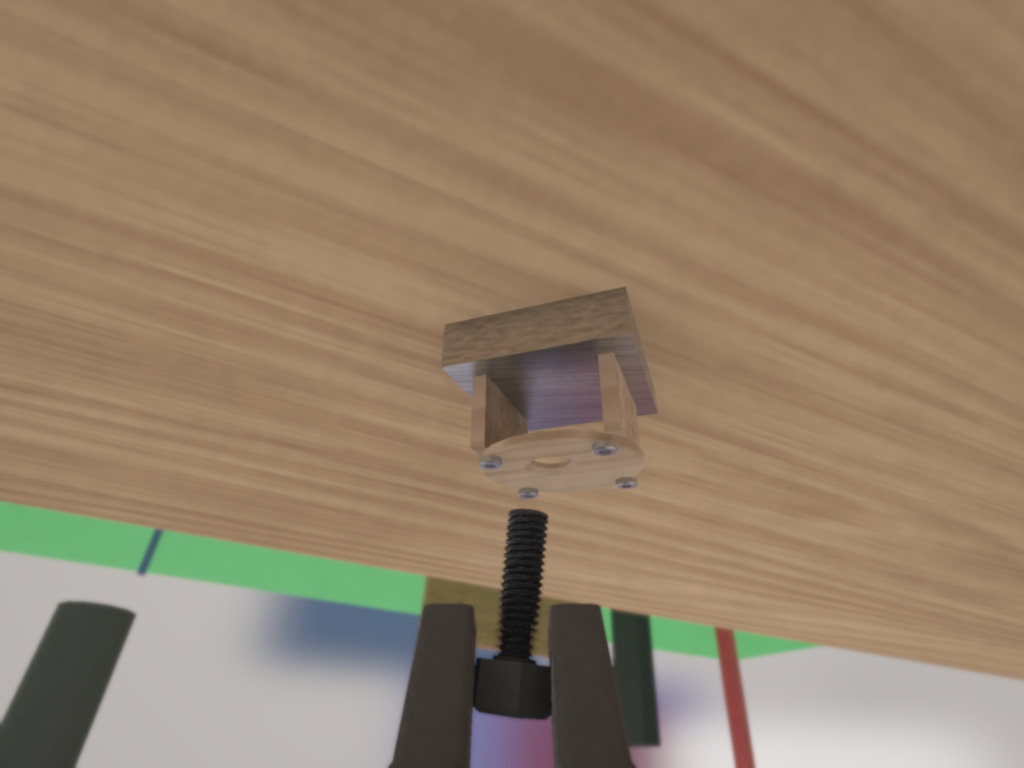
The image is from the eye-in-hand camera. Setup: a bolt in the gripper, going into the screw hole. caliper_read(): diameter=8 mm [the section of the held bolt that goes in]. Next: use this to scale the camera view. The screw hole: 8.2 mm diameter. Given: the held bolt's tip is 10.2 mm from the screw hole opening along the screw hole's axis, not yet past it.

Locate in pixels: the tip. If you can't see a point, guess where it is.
[528, 513]

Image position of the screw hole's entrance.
[551, 466]

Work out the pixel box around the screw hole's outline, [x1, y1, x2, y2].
[531, 459, 571, 472]

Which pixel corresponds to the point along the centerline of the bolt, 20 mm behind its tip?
[517, 626]

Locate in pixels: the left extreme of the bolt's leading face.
[508, 511]

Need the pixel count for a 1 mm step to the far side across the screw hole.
1.6

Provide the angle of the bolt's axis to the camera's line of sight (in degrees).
76.3

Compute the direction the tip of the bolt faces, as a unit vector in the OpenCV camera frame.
[0.11, -0.89, 0.45]

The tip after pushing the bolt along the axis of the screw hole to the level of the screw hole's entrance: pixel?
[528, 462]

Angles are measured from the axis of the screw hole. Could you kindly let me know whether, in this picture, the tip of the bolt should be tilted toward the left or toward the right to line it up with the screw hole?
The tip should be tilted toward the left.

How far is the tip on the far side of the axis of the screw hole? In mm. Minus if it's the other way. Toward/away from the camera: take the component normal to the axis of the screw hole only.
-3

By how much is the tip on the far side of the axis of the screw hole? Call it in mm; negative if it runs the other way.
-3

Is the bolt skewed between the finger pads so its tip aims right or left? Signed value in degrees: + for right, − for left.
6.3

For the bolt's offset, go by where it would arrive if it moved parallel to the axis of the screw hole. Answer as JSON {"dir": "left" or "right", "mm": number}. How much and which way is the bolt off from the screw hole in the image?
{"dir": "left", "mm": 5}

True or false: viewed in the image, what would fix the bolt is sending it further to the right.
True
